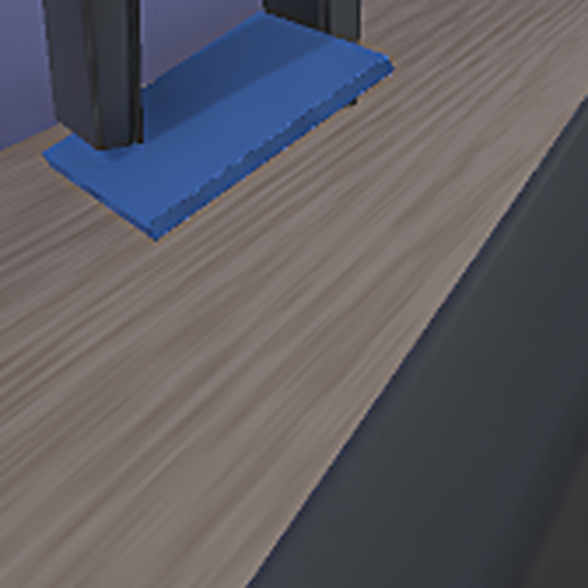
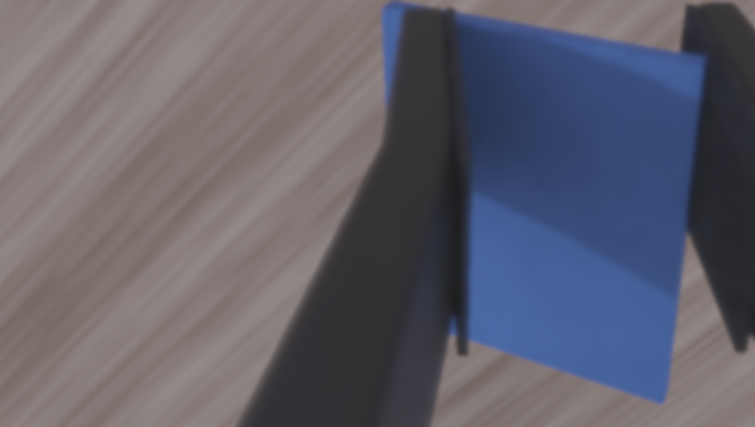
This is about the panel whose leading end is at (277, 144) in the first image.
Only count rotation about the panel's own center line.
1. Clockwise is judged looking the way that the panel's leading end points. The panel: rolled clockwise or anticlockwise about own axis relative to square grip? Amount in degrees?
clockwise, 27°

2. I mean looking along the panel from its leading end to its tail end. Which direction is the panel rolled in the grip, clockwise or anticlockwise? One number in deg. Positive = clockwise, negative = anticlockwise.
-27

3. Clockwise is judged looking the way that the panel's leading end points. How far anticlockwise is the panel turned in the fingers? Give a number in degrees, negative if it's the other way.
-27

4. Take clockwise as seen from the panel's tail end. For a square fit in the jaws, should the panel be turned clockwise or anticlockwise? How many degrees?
anticlockwise, 27°

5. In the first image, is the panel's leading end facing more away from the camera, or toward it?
toward

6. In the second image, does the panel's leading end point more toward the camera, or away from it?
away
